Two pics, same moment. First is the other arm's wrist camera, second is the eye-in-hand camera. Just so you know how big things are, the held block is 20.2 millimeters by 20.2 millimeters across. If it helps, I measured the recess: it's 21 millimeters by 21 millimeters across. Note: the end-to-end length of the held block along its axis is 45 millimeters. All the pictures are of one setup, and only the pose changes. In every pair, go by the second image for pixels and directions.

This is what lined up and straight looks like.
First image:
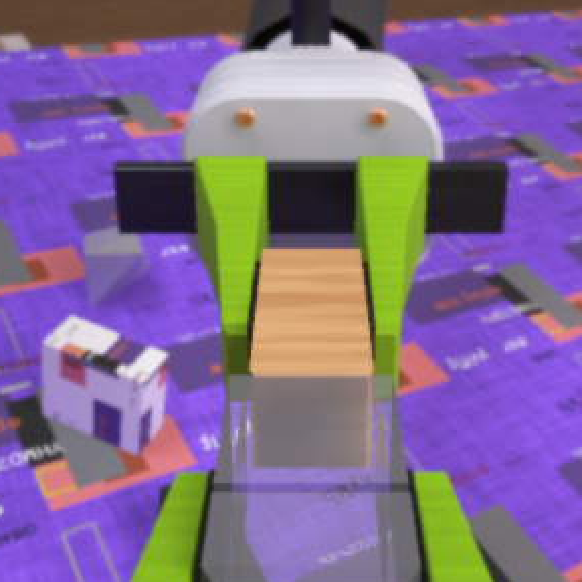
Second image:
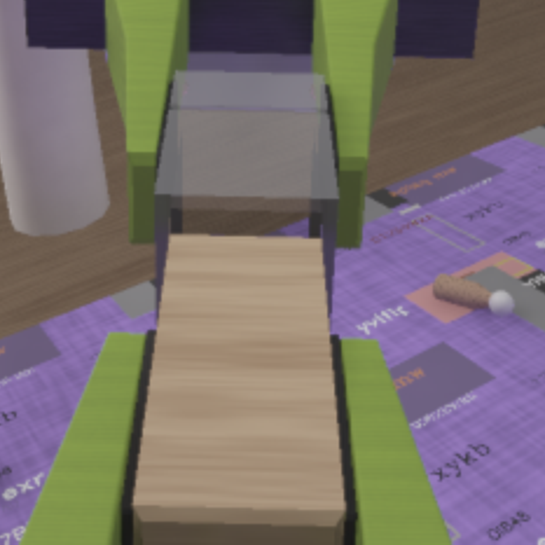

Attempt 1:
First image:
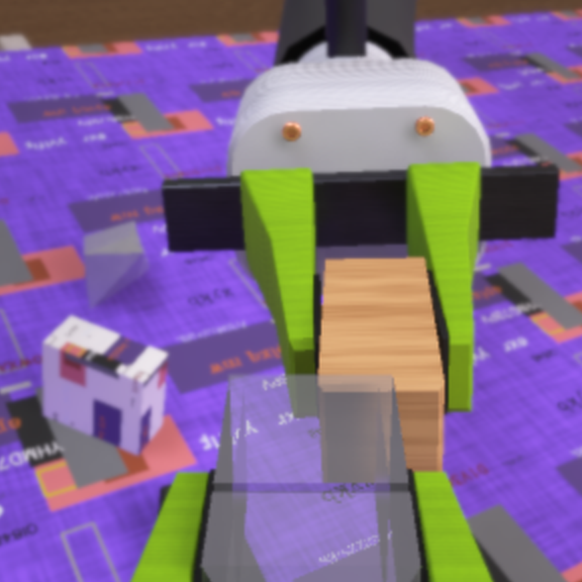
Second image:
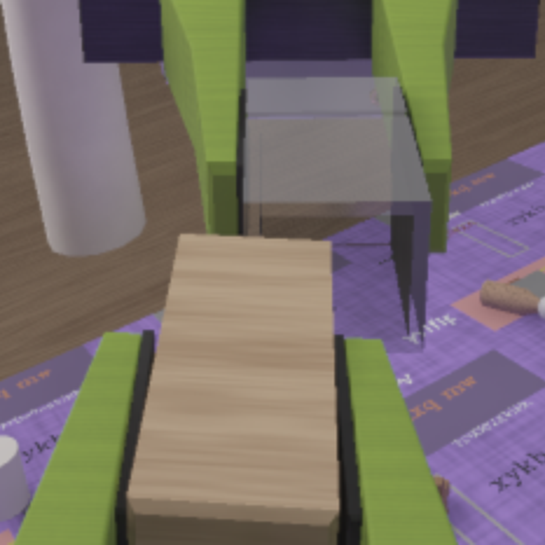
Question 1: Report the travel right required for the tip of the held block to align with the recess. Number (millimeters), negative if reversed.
11.6

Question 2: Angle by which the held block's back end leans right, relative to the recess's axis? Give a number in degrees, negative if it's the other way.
-2

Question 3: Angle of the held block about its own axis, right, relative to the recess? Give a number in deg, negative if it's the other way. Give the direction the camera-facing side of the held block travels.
2

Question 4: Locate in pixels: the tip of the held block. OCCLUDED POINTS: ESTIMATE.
(253, 295)

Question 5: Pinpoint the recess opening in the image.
(336, 280)

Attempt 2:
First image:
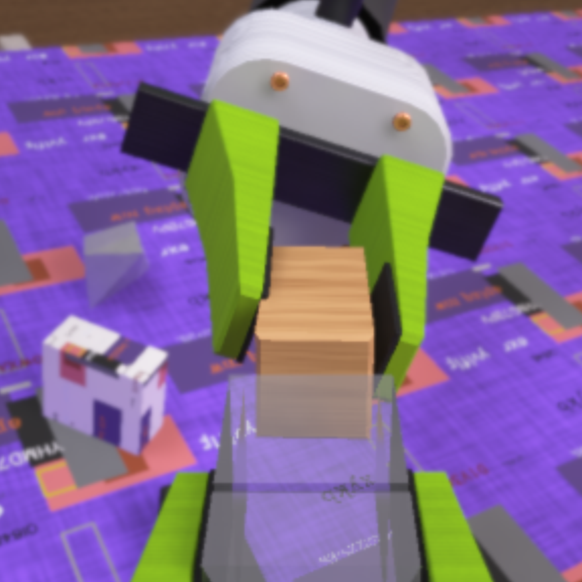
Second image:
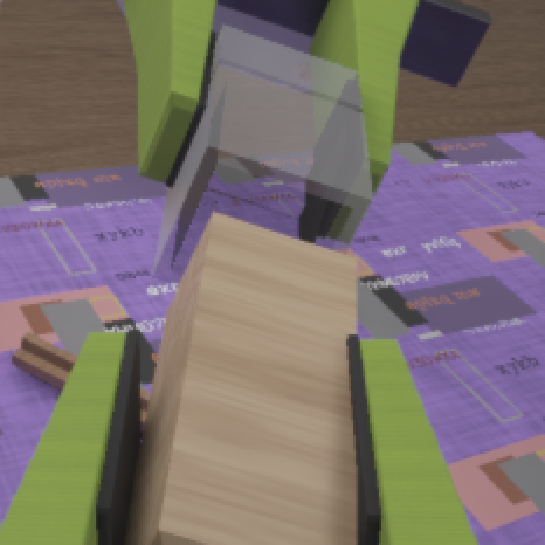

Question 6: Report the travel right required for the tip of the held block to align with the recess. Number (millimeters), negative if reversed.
-0.2

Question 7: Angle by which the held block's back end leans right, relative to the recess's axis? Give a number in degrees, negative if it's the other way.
-3

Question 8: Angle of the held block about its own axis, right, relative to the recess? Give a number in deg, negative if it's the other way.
0

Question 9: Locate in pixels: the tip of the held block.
(260, 279)

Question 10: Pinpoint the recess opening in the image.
(260, 240)

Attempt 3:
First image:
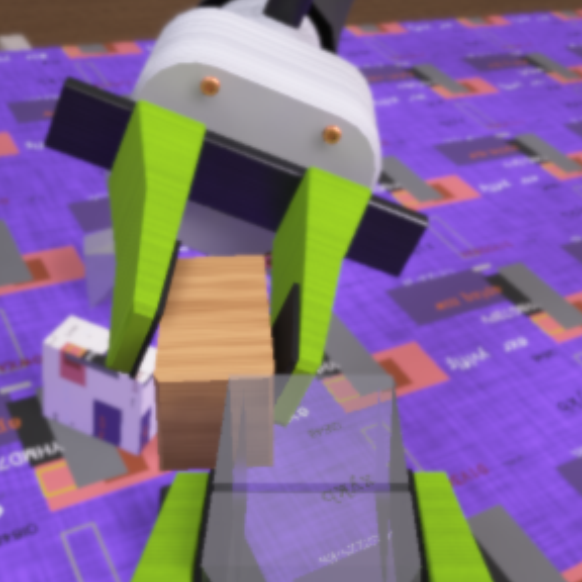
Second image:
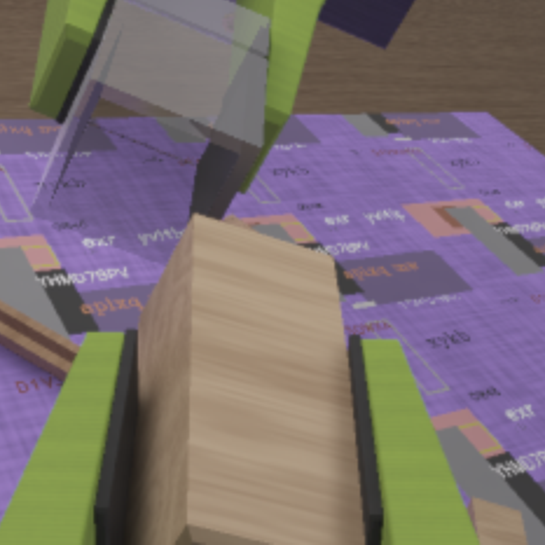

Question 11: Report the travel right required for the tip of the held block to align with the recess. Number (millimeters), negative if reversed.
-14.8

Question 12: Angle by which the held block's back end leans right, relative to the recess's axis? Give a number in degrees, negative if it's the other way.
5

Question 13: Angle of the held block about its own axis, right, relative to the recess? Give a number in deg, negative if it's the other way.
-1

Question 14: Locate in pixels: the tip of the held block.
(234, 282)

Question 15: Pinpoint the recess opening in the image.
(142, 181)

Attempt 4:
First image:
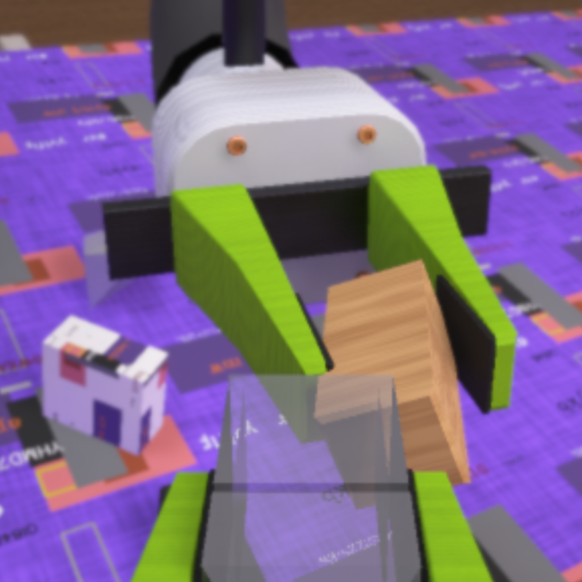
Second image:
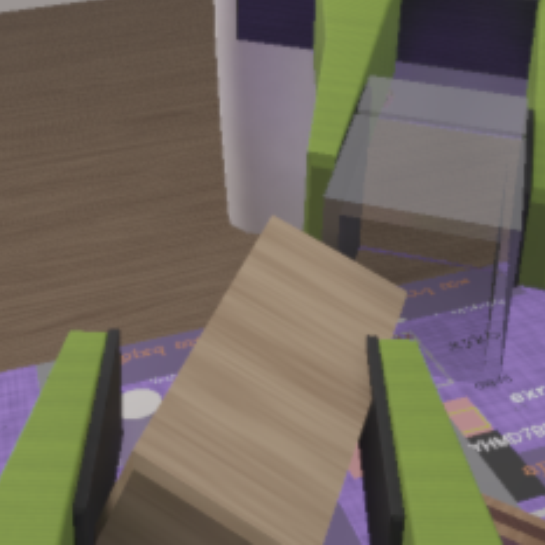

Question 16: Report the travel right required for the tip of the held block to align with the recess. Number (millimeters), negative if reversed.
12.7

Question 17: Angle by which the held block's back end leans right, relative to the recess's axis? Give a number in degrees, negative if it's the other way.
-4

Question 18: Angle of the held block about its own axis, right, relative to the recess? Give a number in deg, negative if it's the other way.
21

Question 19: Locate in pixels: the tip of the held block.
(311, 300)

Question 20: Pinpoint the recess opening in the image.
(412, 294)
